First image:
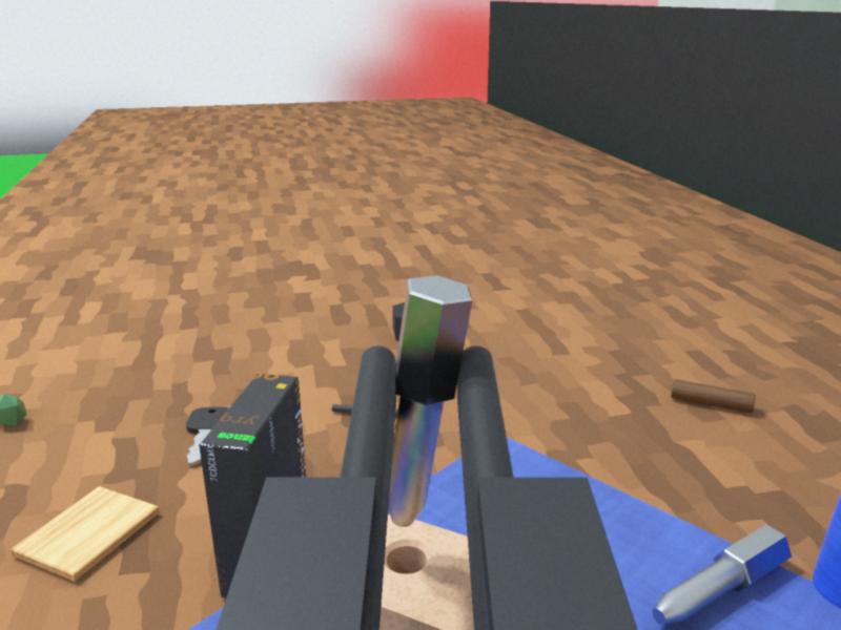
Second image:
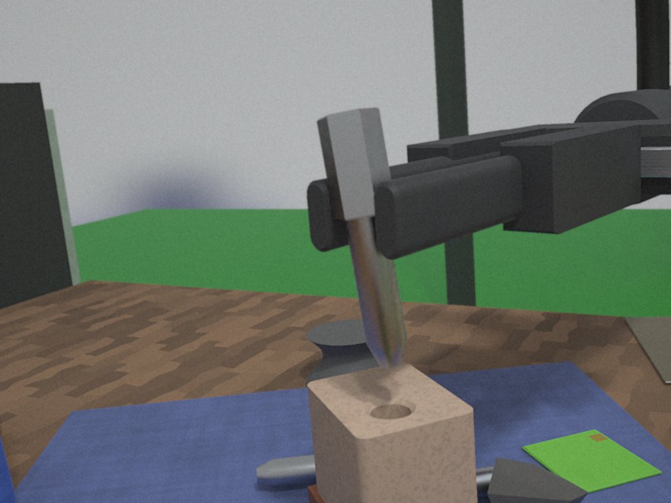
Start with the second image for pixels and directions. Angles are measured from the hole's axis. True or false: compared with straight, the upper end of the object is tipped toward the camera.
False
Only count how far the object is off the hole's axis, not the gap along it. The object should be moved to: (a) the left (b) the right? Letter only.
a
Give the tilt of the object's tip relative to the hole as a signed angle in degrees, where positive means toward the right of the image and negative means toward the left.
+6°
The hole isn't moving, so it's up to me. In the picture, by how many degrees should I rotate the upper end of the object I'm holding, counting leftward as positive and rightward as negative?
-6°
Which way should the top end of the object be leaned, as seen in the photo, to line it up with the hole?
Right
